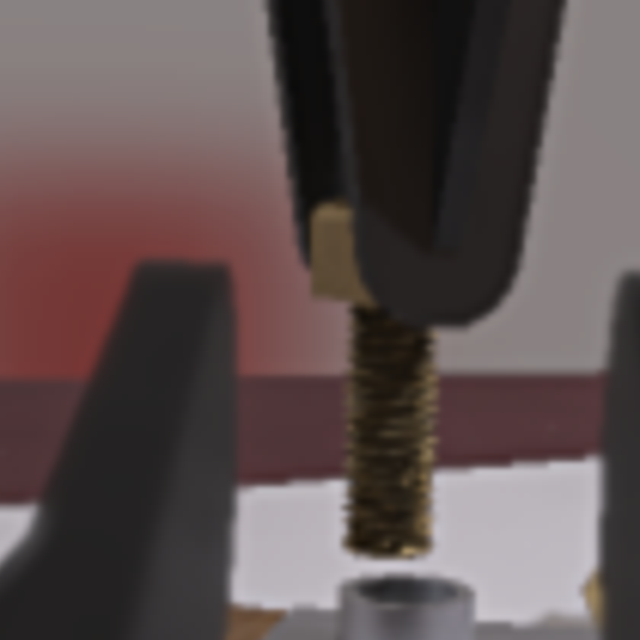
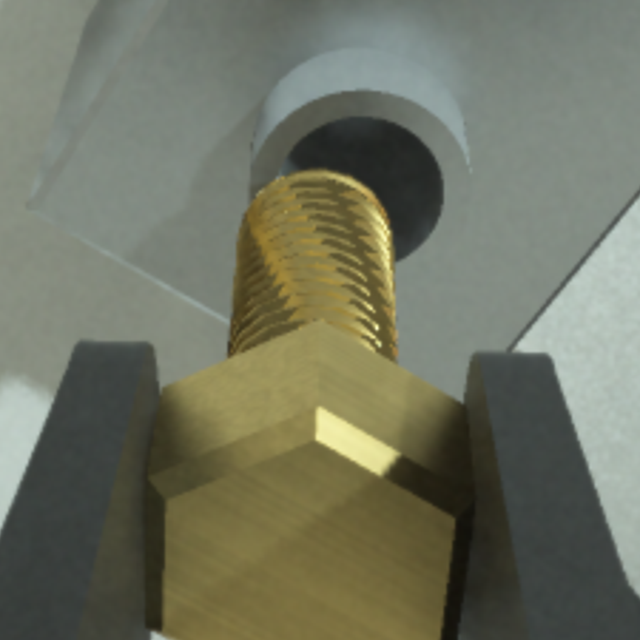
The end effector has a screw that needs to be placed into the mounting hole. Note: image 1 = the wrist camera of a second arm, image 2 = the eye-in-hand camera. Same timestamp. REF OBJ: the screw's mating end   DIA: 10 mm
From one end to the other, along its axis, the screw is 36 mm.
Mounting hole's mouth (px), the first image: (406, 591)
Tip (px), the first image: (387, 549)
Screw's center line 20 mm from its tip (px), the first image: (391, 362)
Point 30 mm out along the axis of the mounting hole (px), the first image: (412, 307)
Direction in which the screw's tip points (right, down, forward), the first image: [-0.02, 0.98, 0.20]
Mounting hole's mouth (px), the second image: (359, 195)
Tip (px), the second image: (315, 237)
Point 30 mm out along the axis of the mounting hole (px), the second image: (363, 443)
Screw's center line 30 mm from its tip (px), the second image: (307, 502)
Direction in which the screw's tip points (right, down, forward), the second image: [0.05, -0.56, 0.83]
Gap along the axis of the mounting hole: 3.9 mm
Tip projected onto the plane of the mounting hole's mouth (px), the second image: (316, 210)
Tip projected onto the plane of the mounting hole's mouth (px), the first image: (386, 585)
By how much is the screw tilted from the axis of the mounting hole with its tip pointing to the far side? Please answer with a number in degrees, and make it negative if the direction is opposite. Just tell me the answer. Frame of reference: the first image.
0
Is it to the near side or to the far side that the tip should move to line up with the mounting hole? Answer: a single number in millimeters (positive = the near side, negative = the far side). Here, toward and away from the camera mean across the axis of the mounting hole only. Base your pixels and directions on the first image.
2.2
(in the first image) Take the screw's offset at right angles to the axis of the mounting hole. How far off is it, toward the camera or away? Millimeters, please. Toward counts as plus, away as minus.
-2.2 mm
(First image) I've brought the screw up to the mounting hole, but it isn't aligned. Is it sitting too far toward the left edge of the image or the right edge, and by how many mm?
The left edge, 2.1 mm
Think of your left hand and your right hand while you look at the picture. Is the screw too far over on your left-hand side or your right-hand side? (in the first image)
It's too far over on the left-hand side.
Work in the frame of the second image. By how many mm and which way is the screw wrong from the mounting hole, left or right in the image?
2.8 mm left
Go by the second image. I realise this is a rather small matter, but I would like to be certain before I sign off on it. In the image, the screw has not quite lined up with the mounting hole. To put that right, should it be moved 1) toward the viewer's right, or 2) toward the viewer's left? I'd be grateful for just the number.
1
